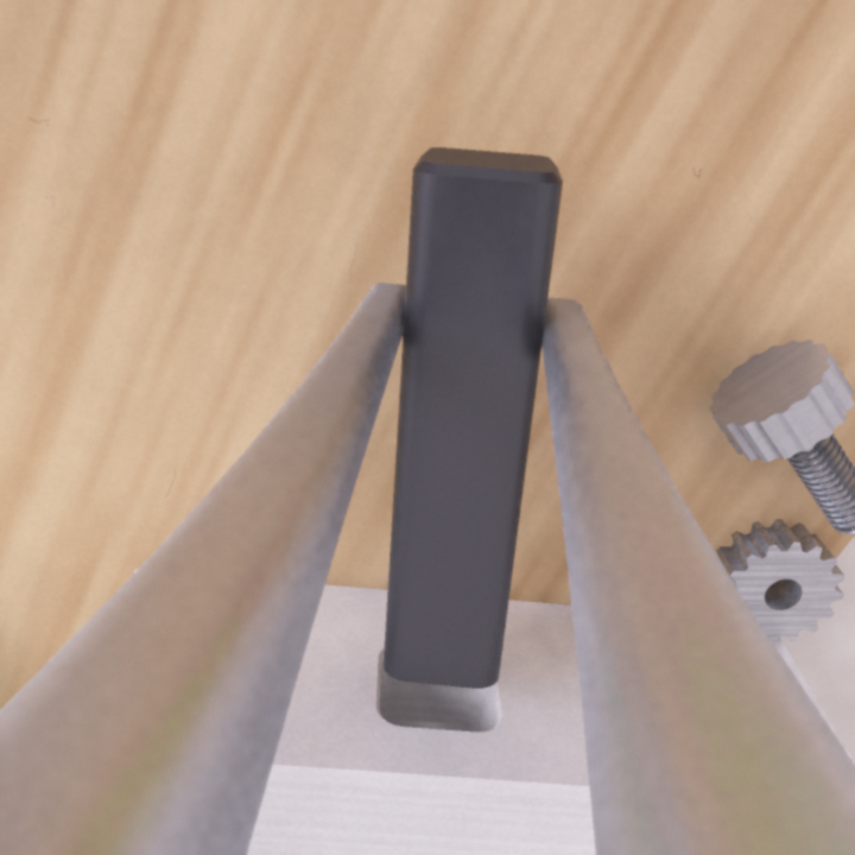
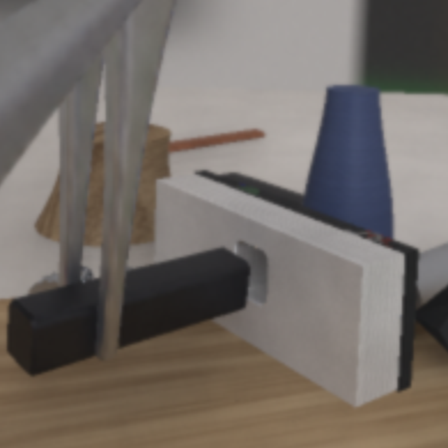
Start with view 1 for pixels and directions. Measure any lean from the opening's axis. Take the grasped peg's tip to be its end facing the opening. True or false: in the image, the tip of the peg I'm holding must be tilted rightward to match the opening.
False
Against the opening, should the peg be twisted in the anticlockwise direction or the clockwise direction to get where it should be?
anticlockwise
